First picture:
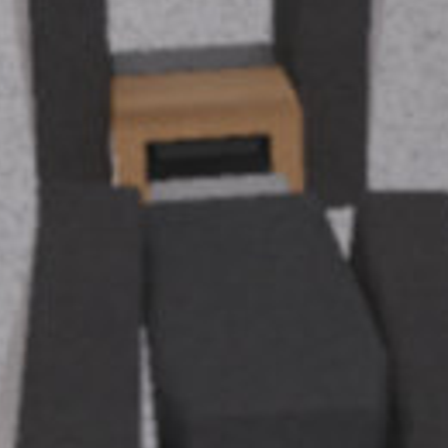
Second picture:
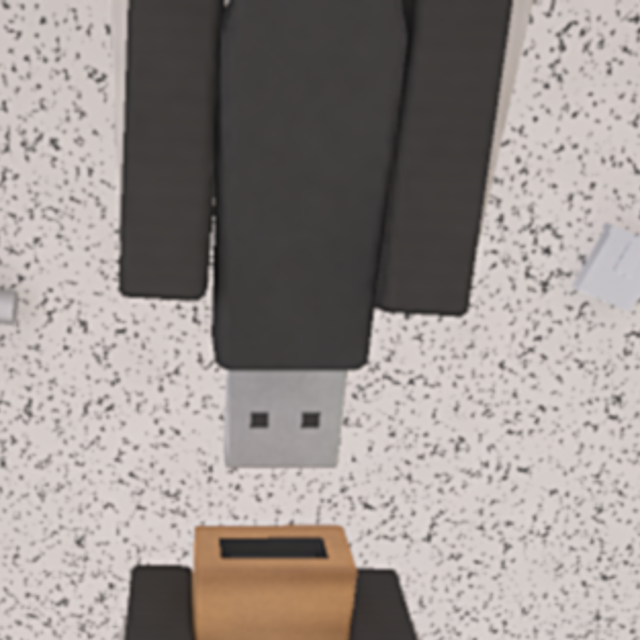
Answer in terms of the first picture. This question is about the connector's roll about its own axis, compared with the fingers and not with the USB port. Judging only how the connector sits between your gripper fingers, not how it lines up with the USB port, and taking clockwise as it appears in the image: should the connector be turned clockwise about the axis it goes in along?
Yes
